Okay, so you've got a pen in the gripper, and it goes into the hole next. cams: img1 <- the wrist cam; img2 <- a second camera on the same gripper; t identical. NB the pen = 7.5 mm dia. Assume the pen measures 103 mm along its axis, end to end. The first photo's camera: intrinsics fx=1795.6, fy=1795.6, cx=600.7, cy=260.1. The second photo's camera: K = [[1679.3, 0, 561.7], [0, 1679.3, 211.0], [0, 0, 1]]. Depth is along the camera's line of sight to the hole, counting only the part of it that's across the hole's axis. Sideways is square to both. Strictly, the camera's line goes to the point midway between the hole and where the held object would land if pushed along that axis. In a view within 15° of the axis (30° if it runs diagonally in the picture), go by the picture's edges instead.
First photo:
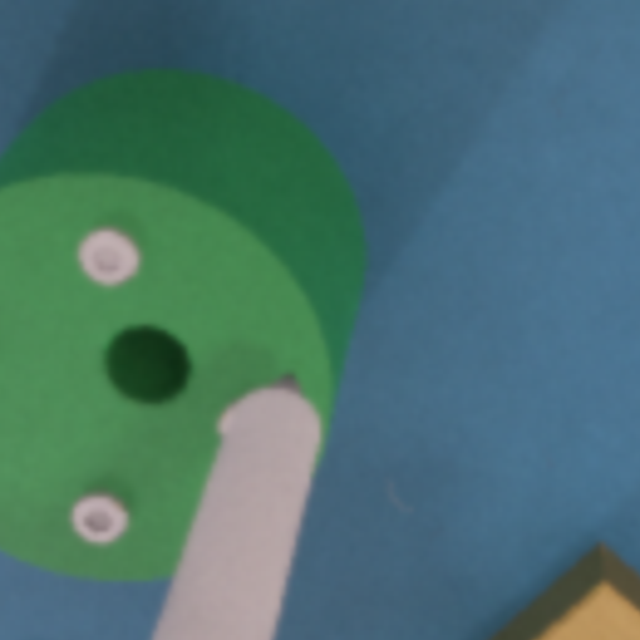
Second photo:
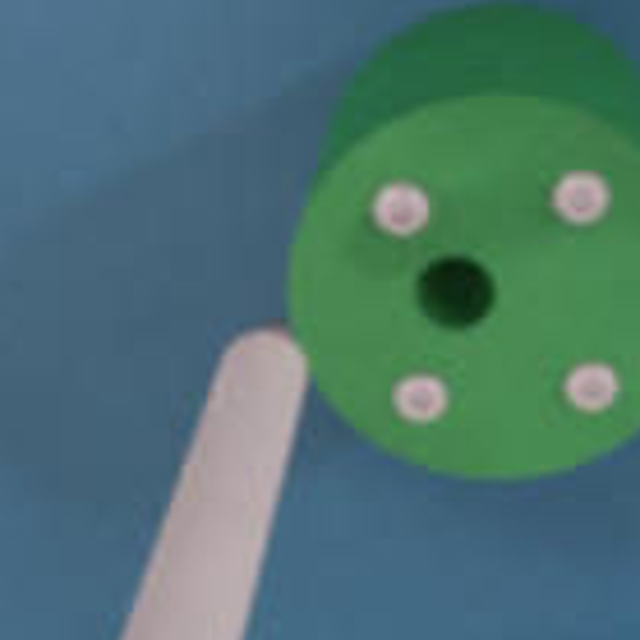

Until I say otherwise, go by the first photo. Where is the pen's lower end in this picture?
[290, 375]
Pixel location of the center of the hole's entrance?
[147, 366]
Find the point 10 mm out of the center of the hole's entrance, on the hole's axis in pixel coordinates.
[124, 413]
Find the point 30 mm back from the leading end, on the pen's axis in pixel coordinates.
[239, 549]
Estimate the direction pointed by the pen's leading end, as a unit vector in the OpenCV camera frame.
[-0.04, -0.36, 0.93]
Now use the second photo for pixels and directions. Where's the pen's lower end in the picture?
[280, 319]
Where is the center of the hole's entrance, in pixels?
[454, 294]
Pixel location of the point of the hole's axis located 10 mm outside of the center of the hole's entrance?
[452, 337]
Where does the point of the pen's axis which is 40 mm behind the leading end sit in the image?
[209, 553]
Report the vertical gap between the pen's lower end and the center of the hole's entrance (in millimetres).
13.0 mm
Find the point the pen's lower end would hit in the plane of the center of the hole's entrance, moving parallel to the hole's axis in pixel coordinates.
[296, 265]
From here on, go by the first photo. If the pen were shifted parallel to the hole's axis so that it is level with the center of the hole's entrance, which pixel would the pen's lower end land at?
[308, 317]
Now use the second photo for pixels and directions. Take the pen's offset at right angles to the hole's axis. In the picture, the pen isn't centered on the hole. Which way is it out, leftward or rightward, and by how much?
Leftward, 16.5 mm
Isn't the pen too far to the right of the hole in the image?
No
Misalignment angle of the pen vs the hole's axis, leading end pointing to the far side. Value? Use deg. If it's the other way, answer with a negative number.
0
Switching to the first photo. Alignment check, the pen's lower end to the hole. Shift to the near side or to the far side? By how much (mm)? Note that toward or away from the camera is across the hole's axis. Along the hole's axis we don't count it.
Far side, 10.8 mm
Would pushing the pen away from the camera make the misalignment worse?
No
